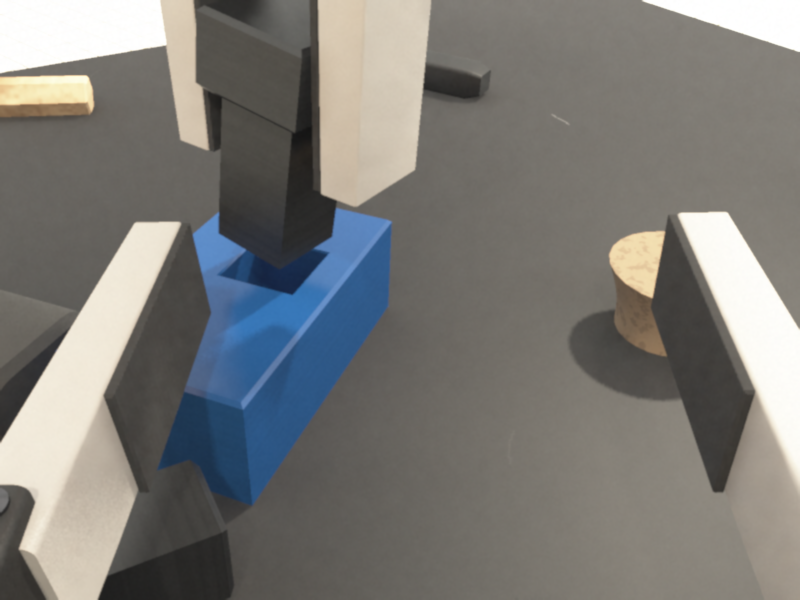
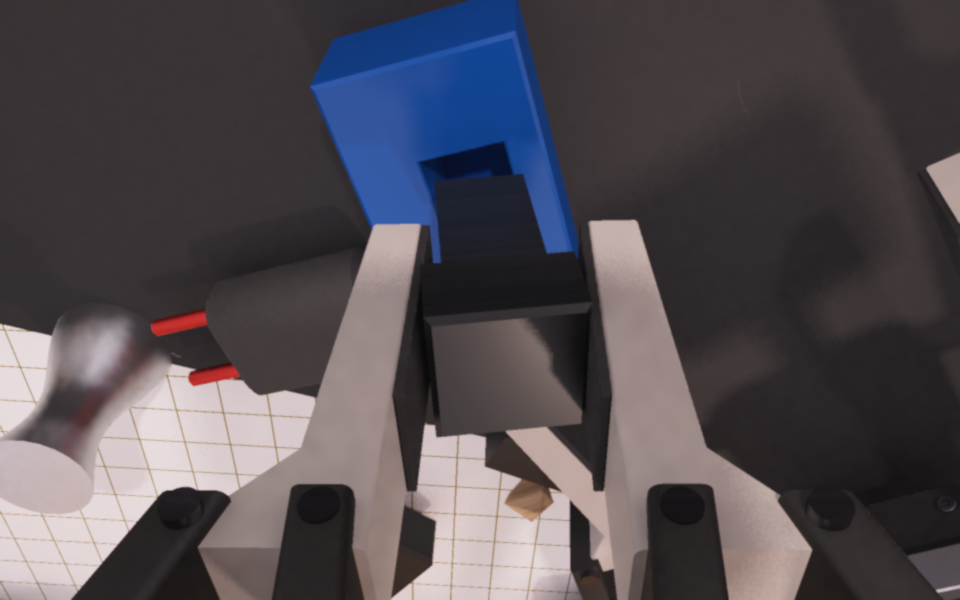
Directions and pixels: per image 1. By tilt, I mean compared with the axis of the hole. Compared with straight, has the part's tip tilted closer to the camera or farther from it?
Farther from the camera.
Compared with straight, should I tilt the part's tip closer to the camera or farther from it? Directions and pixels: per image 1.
Closer to the camera.
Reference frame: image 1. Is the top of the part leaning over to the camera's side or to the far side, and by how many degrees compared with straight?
To the camera's side, 4 degrees.
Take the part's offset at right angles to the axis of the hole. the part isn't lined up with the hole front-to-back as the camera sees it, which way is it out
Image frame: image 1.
forward, toward the camera
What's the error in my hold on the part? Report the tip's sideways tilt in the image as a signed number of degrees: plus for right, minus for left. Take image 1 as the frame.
-6°
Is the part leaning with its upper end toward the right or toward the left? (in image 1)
Its upper end is leaning toward the right.
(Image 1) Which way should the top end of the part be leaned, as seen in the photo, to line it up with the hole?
Left
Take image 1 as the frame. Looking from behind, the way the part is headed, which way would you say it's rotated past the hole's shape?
Clockwise.
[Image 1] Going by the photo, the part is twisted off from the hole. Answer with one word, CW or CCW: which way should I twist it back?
CCW
